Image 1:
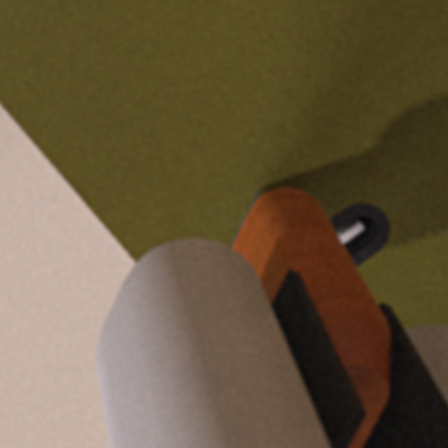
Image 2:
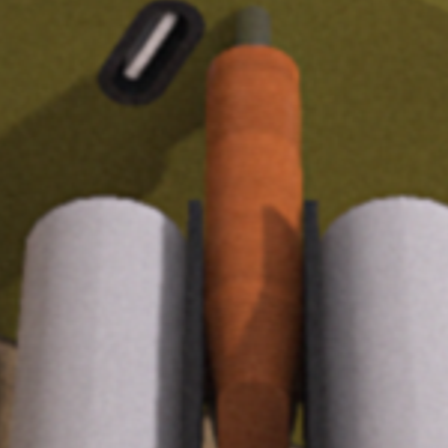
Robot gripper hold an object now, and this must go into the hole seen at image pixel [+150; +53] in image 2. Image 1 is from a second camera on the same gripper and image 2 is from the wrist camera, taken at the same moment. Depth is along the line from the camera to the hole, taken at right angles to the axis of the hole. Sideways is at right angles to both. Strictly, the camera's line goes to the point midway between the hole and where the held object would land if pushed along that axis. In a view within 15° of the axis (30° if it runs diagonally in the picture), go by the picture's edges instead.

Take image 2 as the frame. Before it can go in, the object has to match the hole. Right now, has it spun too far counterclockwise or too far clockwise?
counterclockwise
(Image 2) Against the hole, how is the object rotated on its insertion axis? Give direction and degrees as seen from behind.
Anticlockwise 29°
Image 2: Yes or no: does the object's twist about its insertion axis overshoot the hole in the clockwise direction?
No
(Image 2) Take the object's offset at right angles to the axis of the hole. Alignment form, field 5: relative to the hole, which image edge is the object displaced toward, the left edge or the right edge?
Right edge
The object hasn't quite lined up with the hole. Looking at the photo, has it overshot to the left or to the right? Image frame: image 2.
It has overshot to the right.
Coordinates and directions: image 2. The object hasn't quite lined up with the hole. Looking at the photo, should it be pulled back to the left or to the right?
It should be pulled back to the left.
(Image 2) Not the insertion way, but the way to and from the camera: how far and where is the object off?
0.8 mm too close to the camera
